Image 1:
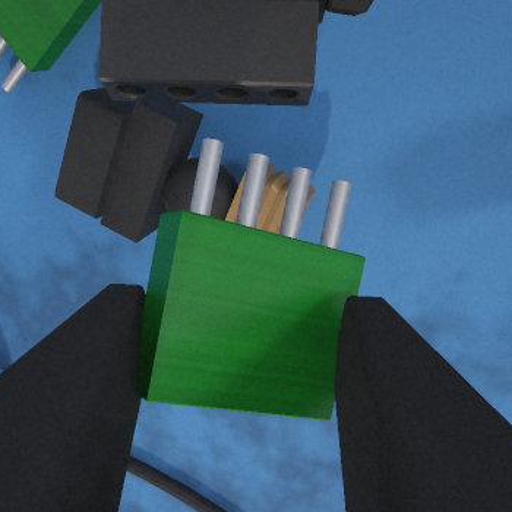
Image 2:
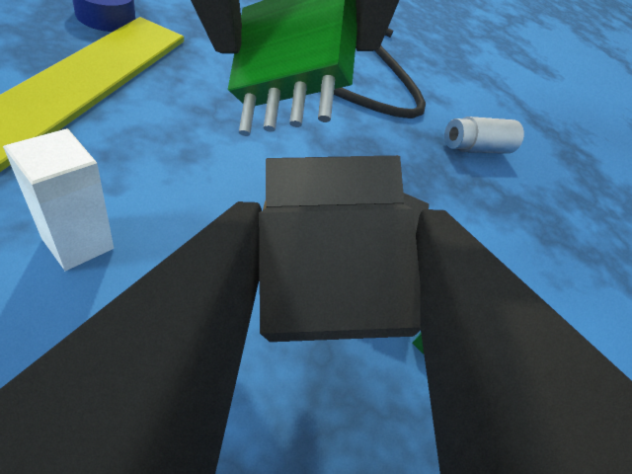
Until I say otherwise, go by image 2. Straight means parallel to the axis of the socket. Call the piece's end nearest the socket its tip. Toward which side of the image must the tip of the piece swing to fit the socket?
Right
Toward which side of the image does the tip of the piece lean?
Left
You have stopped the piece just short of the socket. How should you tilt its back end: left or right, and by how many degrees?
Left, 8°
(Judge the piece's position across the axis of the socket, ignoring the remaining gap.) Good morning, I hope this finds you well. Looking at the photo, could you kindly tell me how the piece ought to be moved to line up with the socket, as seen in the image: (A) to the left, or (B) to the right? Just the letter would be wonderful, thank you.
B
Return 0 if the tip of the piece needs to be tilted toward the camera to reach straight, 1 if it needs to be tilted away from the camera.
1
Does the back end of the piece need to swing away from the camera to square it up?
No
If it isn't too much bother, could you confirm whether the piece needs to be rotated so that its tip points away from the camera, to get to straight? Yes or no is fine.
Yes
